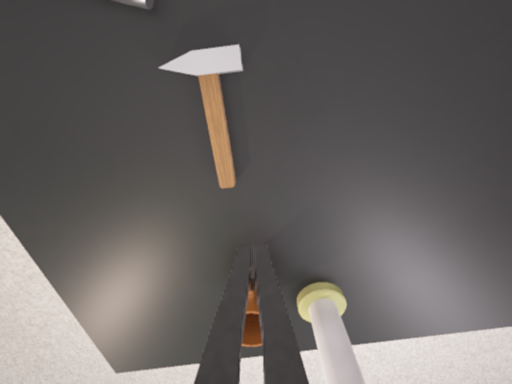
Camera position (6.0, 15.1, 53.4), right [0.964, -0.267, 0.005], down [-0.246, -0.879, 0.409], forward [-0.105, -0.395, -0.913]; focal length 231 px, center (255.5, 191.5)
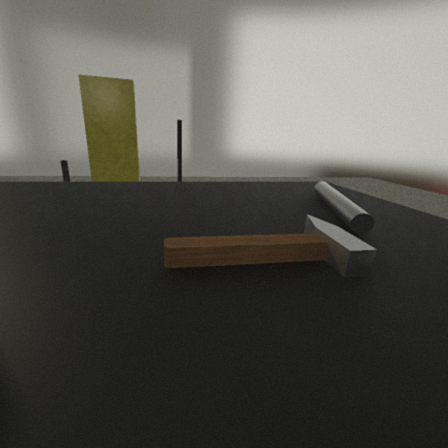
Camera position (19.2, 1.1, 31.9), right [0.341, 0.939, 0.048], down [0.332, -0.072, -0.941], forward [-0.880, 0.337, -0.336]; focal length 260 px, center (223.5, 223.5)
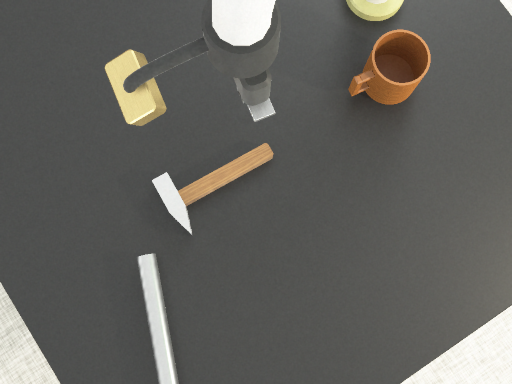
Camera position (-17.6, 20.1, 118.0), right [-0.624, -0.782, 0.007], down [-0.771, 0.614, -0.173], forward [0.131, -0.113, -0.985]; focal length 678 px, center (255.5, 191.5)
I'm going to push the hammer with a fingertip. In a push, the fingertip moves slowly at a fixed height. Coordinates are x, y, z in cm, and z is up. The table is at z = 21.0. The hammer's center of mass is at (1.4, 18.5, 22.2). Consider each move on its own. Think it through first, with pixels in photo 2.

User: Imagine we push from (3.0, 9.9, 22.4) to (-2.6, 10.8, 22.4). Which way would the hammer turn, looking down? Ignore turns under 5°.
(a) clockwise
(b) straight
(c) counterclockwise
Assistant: Center of mass: (326, 244)
Path: (253, 261) to (236, 234)
Looking along the push, its line passes 8.2 cm left of the center of mass.
Pushing on the left turns it clockwise.
Answer: a

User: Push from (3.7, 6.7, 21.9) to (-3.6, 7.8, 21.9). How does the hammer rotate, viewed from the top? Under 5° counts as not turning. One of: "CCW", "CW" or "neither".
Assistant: Center of mass: (326, 244)
Path: (216, 277) to (204, 237)
Looking along the push, its line passes 11.3 cm left of the center of mass.
Pushing on the left turns it clockwise.
Answer: CW
